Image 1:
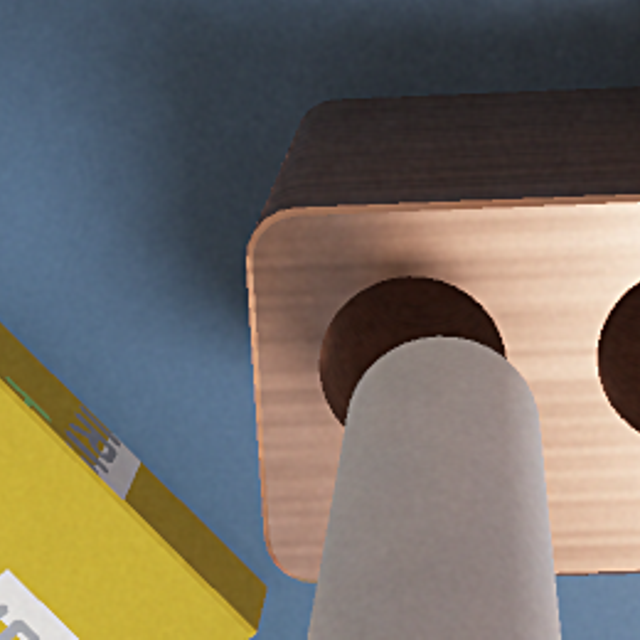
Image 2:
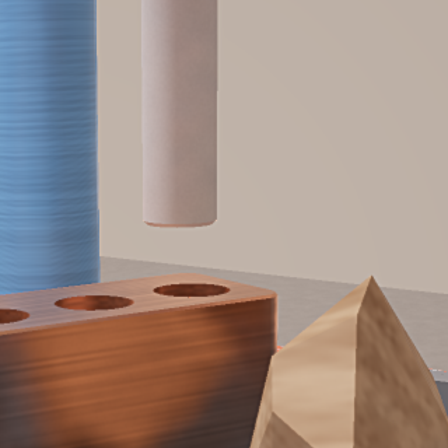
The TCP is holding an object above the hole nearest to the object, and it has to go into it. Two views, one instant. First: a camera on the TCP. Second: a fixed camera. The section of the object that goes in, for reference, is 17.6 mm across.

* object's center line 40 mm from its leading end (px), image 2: (179, 52)
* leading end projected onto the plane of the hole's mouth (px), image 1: (445, 367)
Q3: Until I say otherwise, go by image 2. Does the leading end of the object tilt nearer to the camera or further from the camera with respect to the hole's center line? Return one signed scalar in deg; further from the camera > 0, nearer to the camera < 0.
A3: 0
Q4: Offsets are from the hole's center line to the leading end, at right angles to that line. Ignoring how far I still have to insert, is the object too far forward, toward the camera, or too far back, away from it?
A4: It's too far forward.
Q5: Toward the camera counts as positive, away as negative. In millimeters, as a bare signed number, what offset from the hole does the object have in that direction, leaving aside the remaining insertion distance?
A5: 1.8
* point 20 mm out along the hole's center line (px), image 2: (191, 208)
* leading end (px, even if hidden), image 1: (443, 425)
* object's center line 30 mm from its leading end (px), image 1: (437, 565)
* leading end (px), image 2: (180, 223)
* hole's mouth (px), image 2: (191, 290)
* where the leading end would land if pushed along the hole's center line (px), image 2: (180, 291)
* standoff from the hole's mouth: 1.65 cm
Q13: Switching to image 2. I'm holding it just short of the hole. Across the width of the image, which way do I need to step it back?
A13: To the right.
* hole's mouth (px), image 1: (412, 367)
